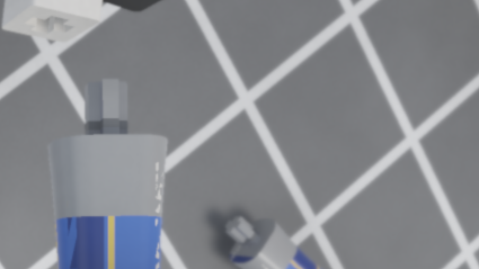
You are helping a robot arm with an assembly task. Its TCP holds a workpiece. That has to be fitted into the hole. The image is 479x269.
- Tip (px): (105,83)
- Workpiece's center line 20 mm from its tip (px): (107,230)
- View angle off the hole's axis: 70°
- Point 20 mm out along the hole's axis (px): (31,190)
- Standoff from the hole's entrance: 2.6 mm
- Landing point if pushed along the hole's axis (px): (107,64)
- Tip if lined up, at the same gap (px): (47,46)
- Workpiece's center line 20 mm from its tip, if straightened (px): (89,229)
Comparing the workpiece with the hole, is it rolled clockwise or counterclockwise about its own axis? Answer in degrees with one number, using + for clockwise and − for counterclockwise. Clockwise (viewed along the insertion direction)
-17
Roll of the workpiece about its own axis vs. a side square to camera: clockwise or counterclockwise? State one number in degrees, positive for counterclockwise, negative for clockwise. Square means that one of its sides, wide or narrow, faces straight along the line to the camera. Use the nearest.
-15
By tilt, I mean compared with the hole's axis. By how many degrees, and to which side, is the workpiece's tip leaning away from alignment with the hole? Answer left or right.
7 degrees, left
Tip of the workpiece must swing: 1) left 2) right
2
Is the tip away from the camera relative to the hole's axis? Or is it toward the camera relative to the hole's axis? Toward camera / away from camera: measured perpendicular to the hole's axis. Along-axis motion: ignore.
Away
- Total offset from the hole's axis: 15.8 mm
